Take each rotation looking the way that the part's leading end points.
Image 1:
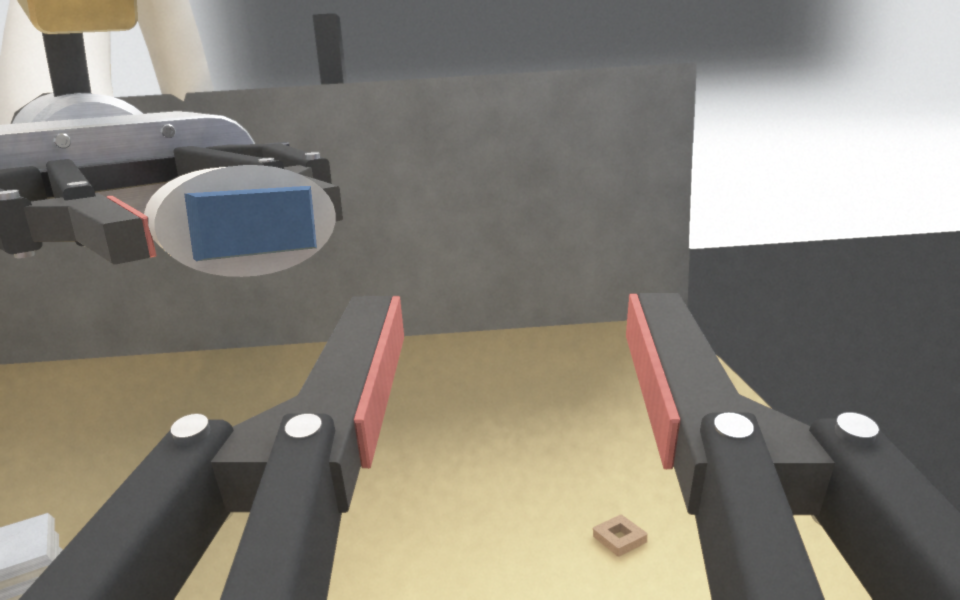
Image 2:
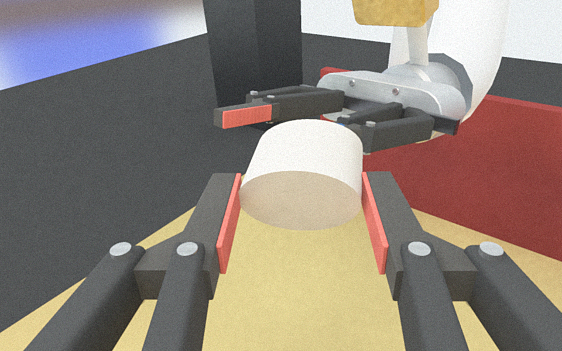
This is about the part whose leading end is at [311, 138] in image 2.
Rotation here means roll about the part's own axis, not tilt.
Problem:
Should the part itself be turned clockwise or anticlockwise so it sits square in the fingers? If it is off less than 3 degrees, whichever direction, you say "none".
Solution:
clockwise
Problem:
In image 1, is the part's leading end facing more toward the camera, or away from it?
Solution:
toward
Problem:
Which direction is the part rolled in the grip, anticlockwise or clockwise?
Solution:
anticlockwise
